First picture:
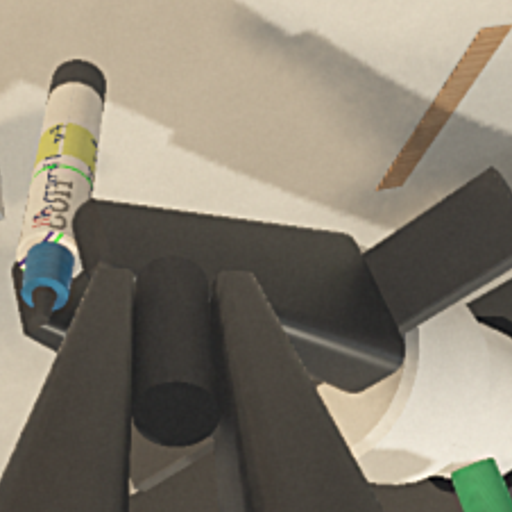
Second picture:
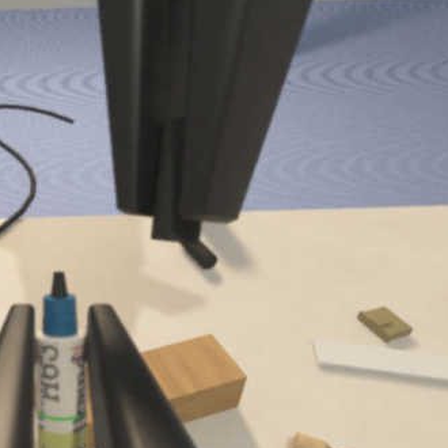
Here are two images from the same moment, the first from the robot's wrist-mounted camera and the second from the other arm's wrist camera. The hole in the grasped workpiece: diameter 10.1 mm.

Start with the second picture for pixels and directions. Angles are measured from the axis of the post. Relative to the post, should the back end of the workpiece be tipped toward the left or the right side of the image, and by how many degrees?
Toward the left side, 6.3 degrees
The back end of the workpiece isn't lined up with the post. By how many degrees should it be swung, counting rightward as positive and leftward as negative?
-6.3°
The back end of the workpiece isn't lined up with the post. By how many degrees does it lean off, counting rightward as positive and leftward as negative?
+6.3°
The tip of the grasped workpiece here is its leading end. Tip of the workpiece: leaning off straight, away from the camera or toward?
Toward
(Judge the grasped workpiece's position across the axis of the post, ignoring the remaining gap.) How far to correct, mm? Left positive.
29.3 mm
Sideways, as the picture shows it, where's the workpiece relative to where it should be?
Too far right
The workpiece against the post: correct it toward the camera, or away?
away
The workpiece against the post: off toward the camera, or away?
toward the camera
